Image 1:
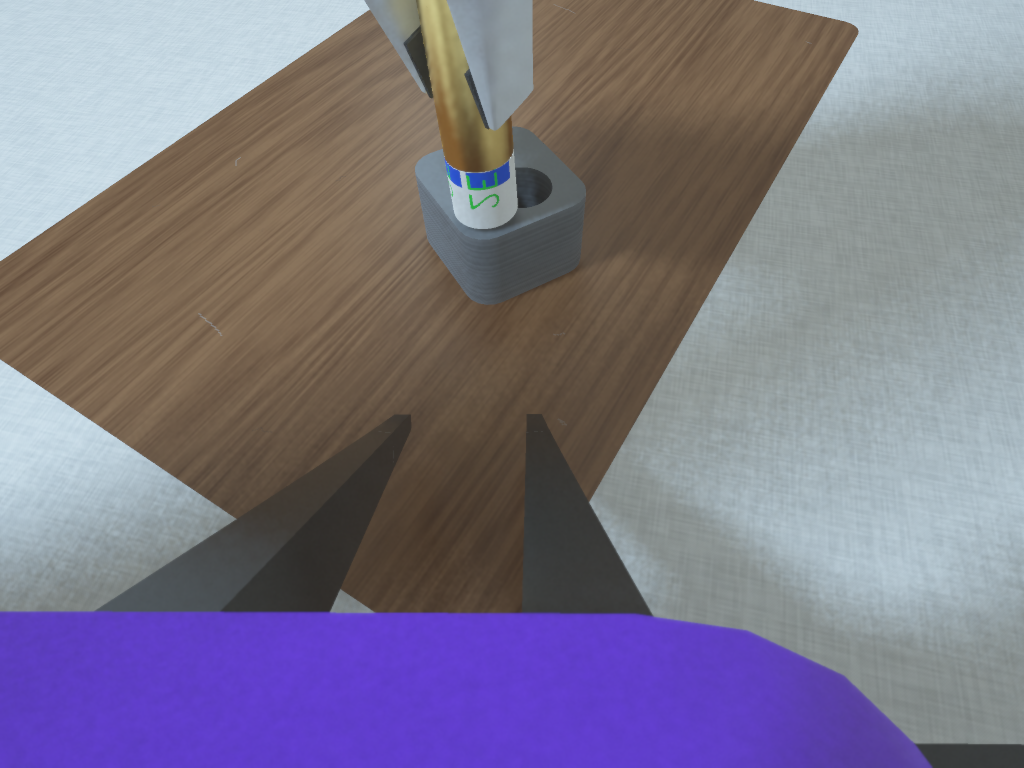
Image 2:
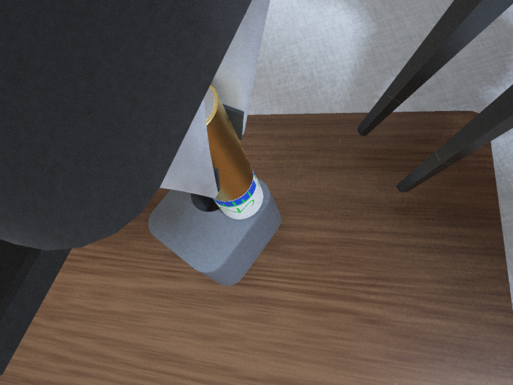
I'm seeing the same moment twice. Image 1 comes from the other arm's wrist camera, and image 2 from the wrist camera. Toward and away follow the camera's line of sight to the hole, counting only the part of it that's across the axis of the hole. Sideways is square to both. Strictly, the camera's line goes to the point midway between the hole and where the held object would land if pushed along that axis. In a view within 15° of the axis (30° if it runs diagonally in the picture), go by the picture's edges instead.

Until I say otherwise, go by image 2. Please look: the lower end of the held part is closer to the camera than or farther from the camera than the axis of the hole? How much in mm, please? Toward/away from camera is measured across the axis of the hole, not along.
closer, 13.7 mm

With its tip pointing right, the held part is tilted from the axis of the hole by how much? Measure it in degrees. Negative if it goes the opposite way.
-0.4

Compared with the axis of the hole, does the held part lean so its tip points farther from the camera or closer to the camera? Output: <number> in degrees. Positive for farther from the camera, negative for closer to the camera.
2.2

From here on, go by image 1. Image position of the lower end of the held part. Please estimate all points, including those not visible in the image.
[485, 207]

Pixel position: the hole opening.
[520, 187]

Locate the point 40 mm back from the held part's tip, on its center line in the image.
[471, 93]

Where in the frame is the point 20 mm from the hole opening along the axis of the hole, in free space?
[519, 134]

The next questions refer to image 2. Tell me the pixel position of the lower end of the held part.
[241, 198]

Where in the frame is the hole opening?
[211, 191]

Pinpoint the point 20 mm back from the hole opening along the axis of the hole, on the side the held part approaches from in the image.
[196, 171]

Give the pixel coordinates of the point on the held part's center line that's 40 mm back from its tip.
[215, 156]

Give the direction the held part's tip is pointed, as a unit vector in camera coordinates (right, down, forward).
[0.20, 0.40, 0.89]

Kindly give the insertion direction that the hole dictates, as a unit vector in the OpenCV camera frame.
[0.23, 0.42, 0.88]

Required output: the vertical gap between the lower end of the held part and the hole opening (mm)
1.5 mm

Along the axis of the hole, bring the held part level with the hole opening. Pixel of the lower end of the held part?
[242, 199]

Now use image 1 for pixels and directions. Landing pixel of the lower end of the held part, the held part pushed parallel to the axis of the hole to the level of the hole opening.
[486, 211]

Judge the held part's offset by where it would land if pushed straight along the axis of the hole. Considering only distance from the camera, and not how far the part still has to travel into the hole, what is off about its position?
It is too close to the camera

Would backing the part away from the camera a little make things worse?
No

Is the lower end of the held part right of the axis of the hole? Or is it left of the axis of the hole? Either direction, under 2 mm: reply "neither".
left

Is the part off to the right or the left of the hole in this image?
The left

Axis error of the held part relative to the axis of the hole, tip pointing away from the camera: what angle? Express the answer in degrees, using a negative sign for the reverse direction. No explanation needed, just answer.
0.7
